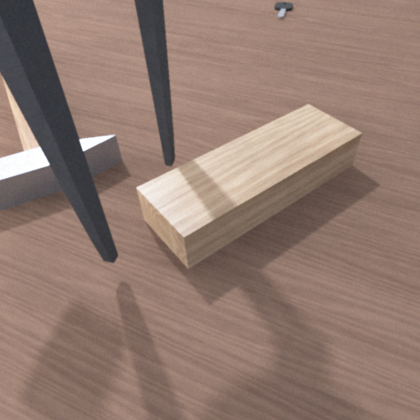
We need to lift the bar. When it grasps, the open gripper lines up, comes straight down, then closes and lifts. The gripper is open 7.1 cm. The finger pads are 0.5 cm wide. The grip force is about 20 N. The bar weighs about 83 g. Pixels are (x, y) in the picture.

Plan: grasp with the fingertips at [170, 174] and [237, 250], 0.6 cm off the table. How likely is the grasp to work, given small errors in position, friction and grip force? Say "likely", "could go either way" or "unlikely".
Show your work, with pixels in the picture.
Way in: clear.
The fingers overlap it by 1.8 cm from their tips.
Width at the pads: 4.3 cm
Once gripped, the pads press on it head-on.
Weight: about 83 g
Center of mass: [256, 175], 3.9 cm horizontally from the middle of where it's gripped
The pads can hold that.
Answer: likely
